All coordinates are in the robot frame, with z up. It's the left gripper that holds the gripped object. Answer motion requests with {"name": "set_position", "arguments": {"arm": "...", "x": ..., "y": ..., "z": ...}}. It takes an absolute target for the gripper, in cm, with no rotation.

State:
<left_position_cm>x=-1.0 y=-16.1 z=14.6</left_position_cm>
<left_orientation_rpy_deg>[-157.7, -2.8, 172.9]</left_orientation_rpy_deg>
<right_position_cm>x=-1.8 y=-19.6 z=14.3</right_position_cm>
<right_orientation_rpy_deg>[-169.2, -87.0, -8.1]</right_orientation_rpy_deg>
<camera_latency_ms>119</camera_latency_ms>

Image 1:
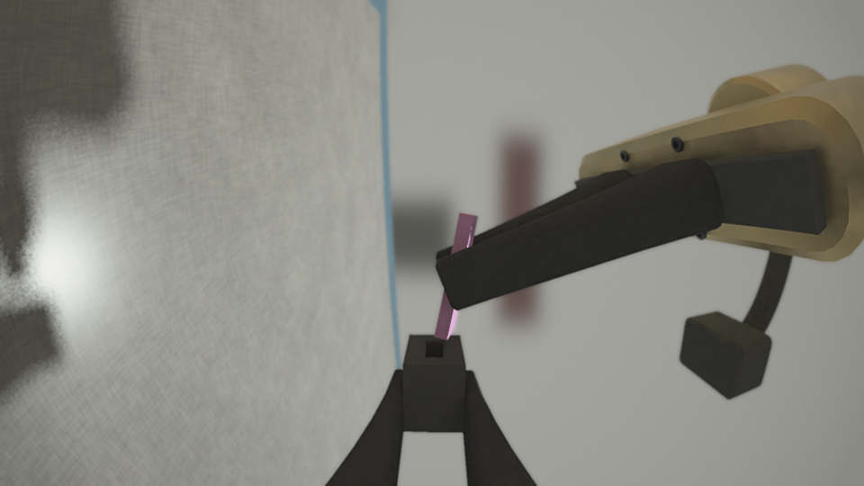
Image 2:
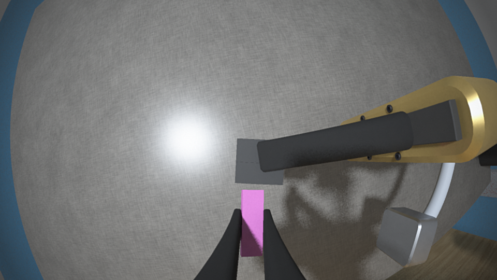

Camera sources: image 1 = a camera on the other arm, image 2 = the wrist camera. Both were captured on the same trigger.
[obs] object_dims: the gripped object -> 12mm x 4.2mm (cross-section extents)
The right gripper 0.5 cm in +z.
{"name": "set_position", "arguments": {"arm": "right", "x": -1.8, "y": -19.6, "z": 14.8}}
